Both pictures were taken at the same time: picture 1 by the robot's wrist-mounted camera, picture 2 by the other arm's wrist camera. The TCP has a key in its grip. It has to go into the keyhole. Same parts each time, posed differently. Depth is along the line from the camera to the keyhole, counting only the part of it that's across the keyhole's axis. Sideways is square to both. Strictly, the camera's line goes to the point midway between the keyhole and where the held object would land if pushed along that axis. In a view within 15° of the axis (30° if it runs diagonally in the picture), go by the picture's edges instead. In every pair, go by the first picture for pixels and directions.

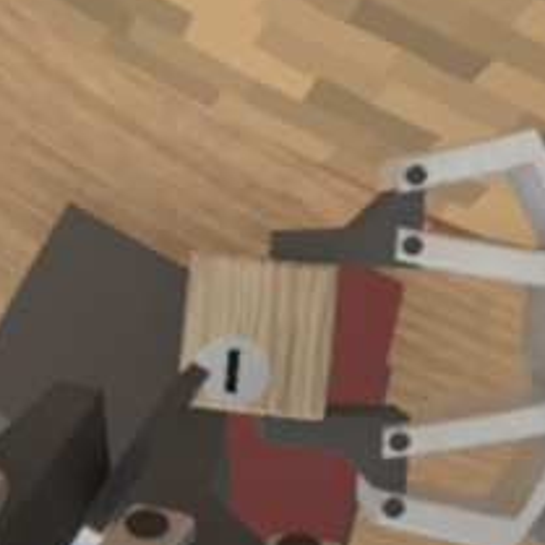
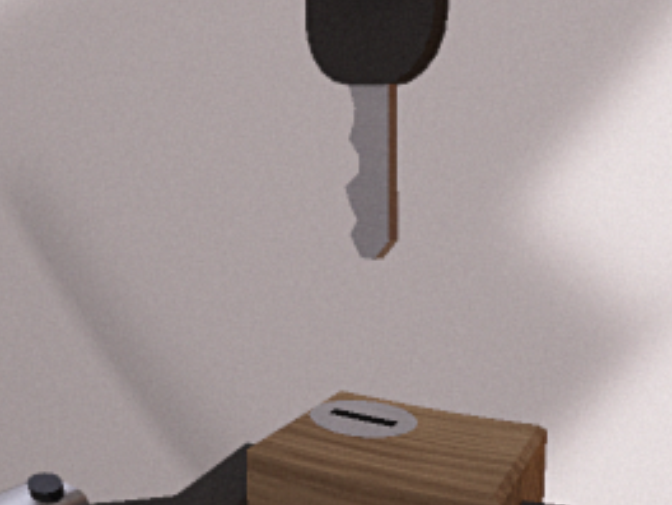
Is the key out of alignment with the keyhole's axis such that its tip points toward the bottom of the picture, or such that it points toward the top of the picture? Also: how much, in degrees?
5° up

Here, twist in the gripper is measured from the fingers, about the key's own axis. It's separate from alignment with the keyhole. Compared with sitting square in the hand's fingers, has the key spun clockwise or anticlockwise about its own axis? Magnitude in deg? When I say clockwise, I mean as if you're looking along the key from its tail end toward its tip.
25° clockwise

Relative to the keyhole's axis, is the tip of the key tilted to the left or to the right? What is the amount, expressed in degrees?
0°
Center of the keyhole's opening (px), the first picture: [232, 370]
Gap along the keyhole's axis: 22.8 mm

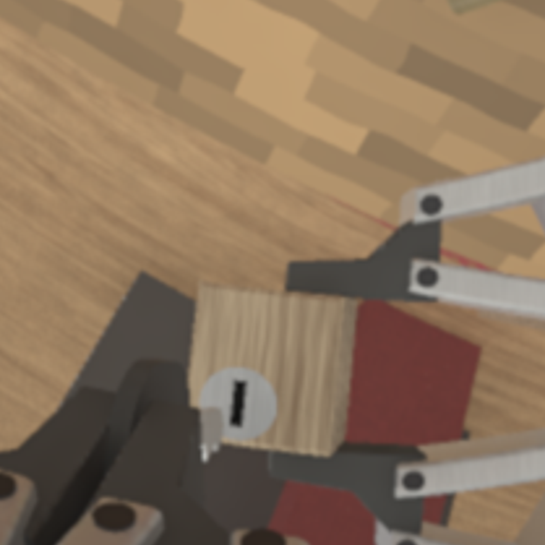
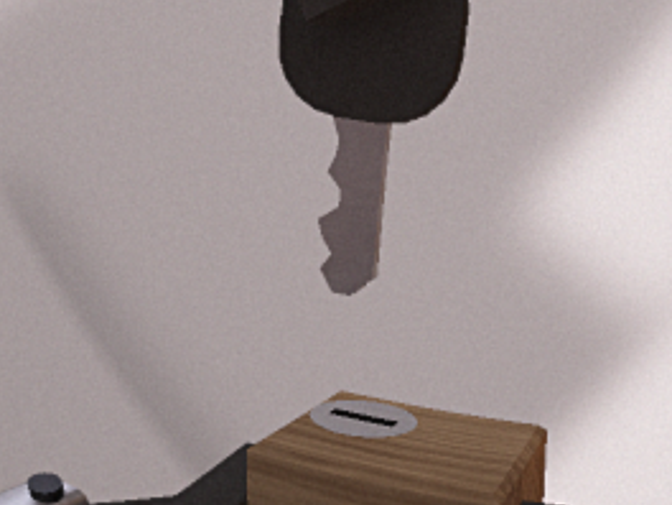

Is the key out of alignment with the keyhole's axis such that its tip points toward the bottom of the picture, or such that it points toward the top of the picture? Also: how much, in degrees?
1° down

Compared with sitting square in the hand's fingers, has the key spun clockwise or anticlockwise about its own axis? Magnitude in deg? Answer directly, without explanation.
1° anticlockwise

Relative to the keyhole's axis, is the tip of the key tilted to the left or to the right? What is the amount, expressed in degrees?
1° right
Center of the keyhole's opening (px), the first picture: [238, 403]
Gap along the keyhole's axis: 17.9 mm

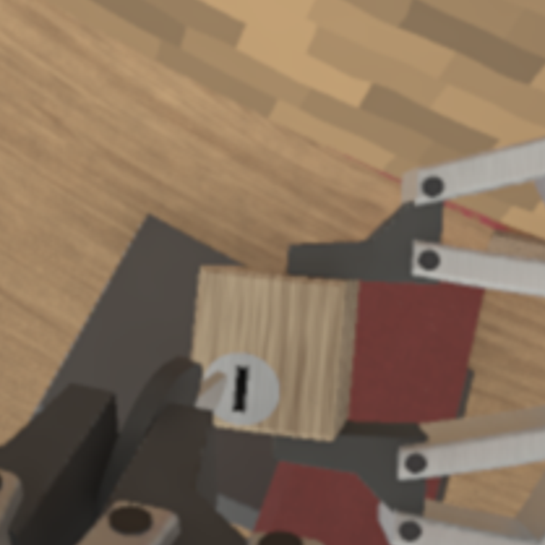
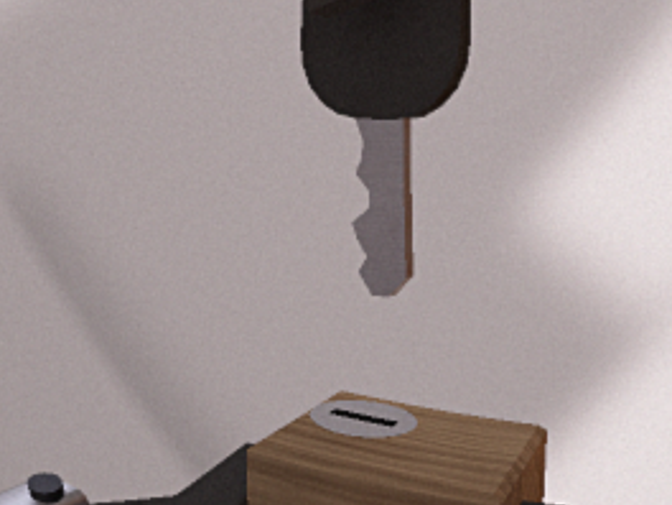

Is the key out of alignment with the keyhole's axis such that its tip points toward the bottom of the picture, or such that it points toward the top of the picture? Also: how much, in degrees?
5° up

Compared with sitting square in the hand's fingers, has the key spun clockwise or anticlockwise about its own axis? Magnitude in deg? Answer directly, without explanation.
14° clockwise

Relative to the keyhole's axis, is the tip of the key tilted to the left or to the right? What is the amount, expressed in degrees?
0°
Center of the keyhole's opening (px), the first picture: [240, 389]
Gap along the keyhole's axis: 18.4 mm

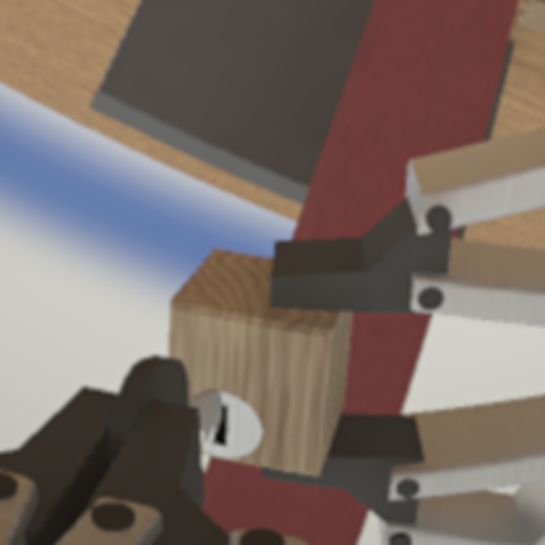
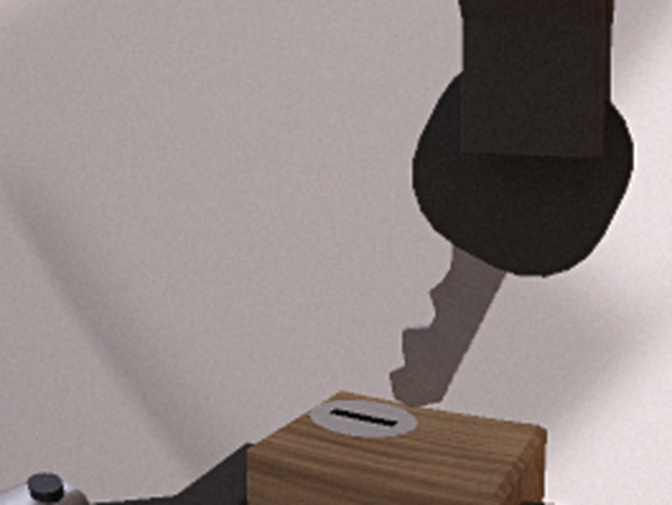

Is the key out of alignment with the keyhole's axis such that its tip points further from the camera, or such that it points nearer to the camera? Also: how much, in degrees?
21° further

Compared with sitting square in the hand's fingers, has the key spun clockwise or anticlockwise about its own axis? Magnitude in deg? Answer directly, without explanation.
0°
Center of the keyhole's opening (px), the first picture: [220, 425]
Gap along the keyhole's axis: 3.9 mm

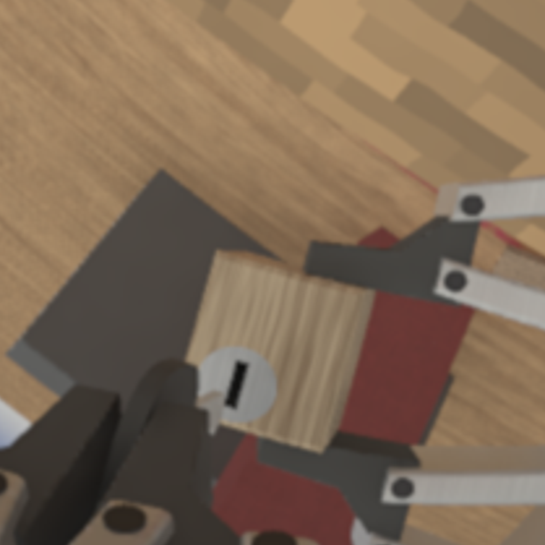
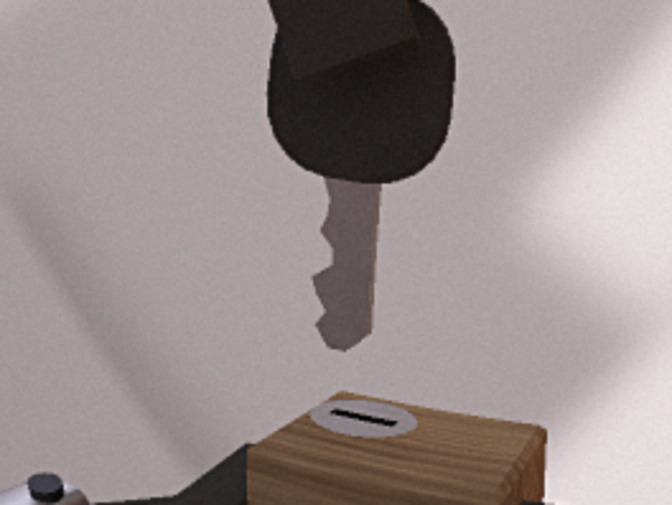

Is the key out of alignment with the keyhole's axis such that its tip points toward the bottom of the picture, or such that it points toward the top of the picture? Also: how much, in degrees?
1° down

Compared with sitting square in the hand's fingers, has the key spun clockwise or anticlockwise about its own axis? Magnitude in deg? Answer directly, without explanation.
10° clockwise

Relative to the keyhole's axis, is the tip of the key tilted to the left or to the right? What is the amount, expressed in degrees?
0°
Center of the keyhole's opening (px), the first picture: [236, 384]
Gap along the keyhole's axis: 9.6 mm

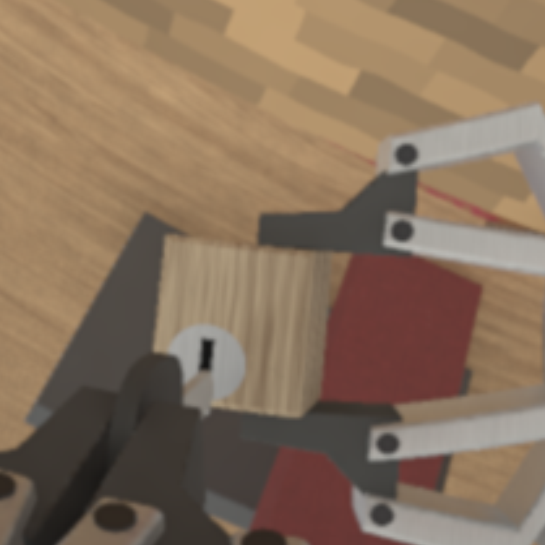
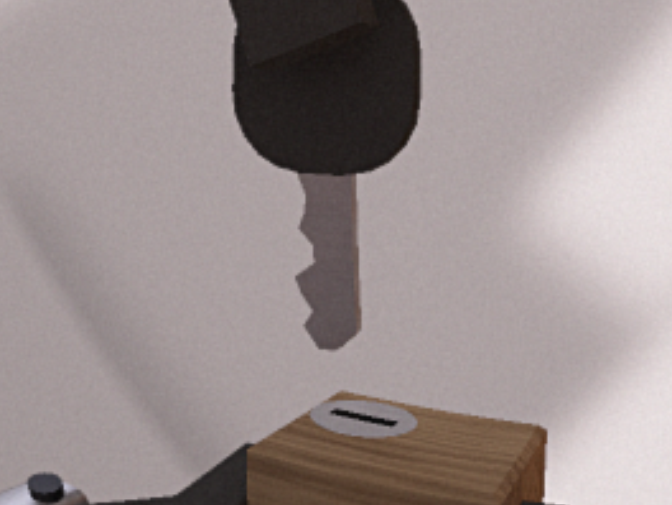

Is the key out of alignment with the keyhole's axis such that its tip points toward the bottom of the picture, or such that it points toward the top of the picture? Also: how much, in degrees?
5° up

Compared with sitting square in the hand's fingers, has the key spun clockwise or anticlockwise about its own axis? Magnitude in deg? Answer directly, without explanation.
0°

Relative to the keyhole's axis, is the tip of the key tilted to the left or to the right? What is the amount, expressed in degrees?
2° left
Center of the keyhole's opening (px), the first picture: [205, 362]
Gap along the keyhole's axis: 10.5 mm
